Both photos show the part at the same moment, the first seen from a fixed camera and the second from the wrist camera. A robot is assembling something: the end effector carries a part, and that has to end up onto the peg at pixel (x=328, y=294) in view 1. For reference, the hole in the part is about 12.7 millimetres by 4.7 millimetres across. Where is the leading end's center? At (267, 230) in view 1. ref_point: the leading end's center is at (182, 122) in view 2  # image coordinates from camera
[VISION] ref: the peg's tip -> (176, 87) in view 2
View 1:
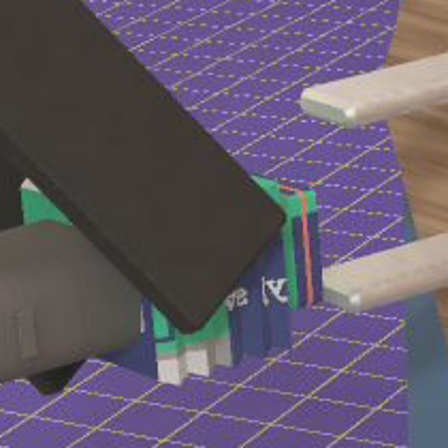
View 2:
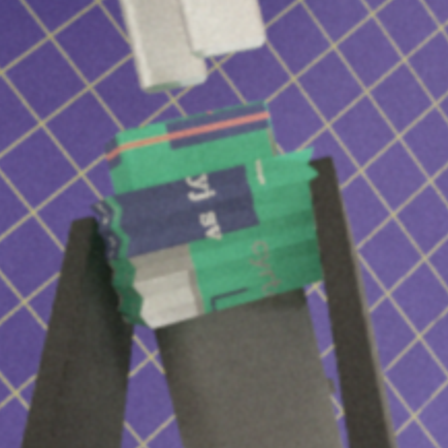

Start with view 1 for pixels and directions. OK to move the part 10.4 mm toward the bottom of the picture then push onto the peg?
Not yet. Turn the part 4° clockwise, as seen from its tail end. Then make that move, and guide it straight on.

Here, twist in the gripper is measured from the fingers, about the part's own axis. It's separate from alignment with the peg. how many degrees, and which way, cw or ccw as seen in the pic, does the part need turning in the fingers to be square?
24° ccw

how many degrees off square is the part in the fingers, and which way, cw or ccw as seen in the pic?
24° cw
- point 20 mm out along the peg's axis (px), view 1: (207, 330)
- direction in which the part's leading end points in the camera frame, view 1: [0.85, -0.25, 0.46]
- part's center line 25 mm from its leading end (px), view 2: (220, 277)
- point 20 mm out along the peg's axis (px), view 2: (205, 204)
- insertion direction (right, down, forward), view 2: [-0.24, -0.97, -0.05]
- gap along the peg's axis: 6.8 mm
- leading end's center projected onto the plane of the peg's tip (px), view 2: (171, 80)
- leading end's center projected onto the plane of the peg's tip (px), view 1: (308, 219)
